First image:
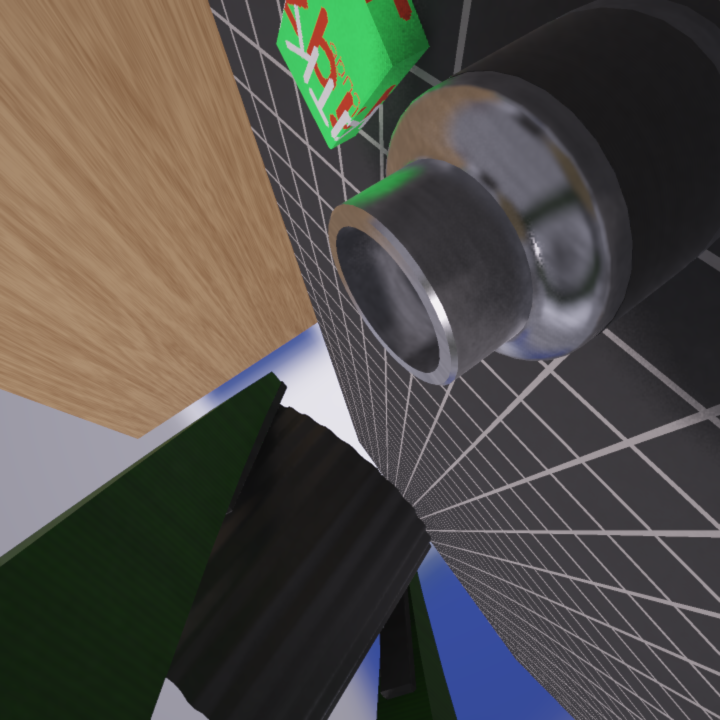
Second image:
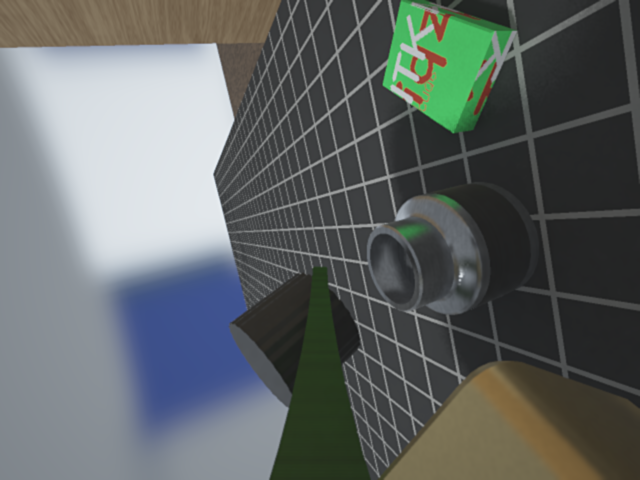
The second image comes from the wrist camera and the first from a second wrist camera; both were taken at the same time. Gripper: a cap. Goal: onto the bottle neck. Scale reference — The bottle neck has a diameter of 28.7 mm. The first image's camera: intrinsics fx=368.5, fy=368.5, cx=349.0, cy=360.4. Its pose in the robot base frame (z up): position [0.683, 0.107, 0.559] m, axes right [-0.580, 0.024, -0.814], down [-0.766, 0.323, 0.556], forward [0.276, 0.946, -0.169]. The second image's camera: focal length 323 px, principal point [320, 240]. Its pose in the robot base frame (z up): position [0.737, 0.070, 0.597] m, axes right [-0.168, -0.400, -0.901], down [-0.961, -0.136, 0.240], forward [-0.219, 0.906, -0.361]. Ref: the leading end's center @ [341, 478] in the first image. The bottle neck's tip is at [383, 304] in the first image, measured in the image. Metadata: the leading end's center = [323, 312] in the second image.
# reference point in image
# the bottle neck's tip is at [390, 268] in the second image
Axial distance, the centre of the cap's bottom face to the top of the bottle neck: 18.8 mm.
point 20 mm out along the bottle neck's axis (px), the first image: [263, 384]
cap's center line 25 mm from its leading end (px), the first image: [224, 623]
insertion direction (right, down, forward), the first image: [0.81, -0.56, 0.17]
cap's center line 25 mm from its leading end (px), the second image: [268, 360]
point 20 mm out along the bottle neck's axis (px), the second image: [335, 287]
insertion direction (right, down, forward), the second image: [0.90, -0.24, 0.36]
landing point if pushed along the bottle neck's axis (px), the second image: [368, 296]
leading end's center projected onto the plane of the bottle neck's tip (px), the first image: [429, 412]
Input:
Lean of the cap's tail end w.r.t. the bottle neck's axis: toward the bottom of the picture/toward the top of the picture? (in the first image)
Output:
down
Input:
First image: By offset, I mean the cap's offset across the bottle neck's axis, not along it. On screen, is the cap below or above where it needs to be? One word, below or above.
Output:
below
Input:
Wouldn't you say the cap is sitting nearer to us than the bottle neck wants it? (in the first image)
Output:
No
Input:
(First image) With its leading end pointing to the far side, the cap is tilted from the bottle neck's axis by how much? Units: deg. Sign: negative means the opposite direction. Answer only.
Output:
17
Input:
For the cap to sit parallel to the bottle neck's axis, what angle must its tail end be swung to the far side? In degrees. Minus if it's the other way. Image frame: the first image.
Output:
17
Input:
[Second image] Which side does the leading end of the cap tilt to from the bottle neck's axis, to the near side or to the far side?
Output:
far side
